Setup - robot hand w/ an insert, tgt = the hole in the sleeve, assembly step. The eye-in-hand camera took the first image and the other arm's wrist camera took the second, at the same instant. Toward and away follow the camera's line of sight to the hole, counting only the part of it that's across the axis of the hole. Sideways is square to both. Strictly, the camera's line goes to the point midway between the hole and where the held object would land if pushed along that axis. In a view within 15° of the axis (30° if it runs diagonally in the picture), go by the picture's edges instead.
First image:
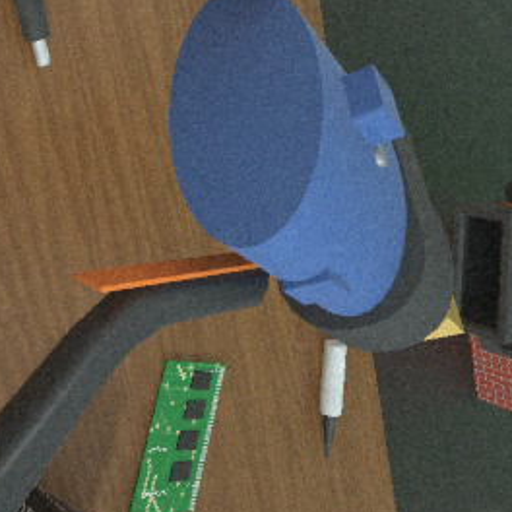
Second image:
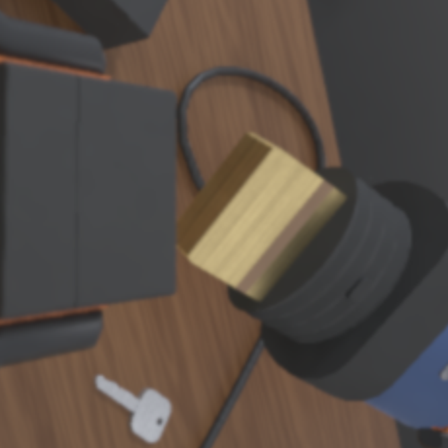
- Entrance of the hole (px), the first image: (478, 271)
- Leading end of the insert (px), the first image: (428, 279)
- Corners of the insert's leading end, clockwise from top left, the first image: (396, 234), (431, 225), (464, 331), (424, 338)
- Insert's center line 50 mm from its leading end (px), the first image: (338, 191)
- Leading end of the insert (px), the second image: (217, 193)
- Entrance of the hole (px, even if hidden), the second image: (139, 191)
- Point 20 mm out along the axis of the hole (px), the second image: (212, 192)
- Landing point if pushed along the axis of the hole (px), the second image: (139, 192)
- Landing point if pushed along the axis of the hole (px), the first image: (478, 270)
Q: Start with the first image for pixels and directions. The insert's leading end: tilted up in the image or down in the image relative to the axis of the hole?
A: Down
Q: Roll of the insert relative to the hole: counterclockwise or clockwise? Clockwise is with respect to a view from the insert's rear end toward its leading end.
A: Counterclockwise
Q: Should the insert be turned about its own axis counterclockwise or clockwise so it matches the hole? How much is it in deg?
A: Clockwise, 30 deg
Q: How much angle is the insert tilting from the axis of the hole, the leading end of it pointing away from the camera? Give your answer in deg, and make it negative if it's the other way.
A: 21
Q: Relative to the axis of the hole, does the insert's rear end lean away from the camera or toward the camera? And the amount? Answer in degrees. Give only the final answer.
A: Toward, 21 deg
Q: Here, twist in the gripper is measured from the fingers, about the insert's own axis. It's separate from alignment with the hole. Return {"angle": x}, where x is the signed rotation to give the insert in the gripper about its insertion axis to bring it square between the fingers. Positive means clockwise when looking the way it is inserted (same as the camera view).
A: {"angle": 26}
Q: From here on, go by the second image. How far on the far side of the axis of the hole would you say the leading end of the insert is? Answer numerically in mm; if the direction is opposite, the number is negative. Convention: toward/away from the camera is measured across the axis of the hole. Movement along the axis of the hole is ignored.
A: 0.0
